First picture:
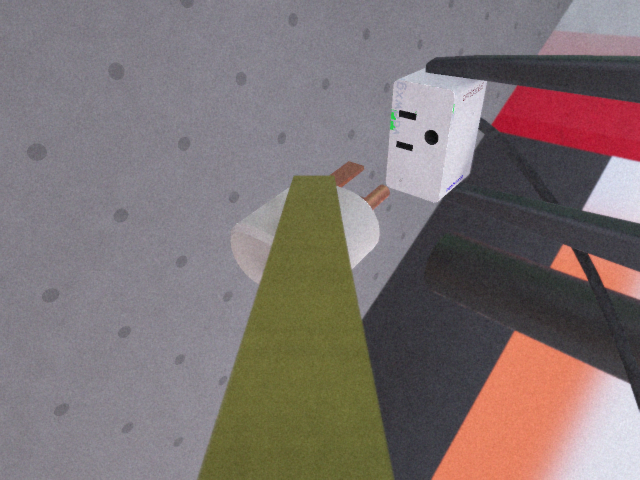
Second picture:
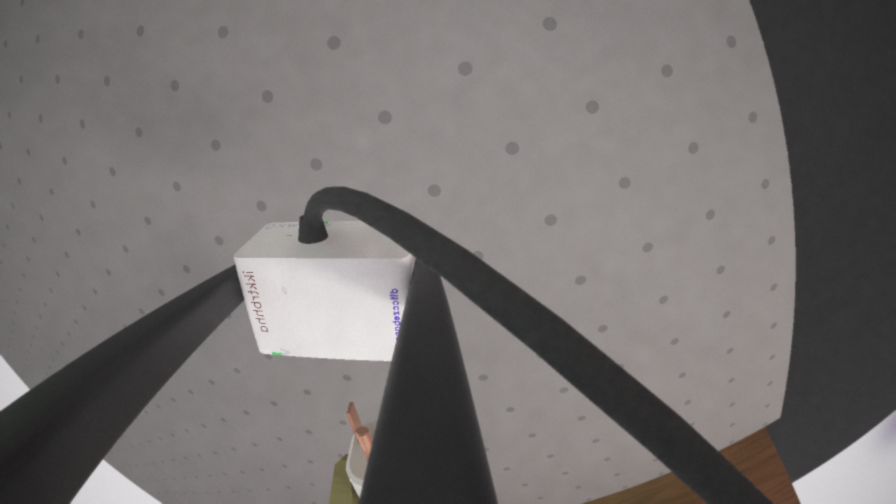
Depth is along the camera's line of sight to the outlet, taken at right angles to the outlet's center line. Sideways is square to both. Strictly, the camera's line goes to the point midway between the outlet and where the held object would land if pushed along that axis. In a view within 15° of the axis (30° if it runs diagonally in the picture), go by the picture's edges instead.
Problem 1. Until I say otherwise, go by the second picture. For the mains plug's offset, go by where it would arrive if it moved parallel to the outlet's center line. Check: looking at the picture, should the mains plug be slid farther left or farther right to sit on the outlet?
Farther left

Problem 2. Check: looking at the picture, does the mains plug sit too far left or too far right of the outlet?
Too far right

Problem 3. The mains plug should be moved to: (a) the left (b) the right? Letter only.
a

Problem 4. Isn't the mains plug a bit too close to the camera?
Yes

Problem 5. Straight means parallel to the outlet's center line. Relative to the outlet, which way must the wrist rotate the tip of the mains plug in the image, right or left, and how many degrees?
Right, 6 degrees
